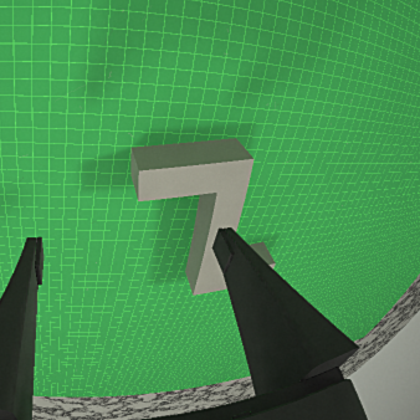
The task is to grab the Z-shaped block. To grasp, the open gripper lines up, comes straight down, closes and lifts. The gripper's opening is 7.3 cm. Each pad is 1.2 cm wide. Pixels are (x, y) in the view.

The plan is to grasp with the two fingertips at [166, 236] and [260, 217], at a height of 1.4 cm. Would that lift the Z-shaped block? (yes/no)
yes
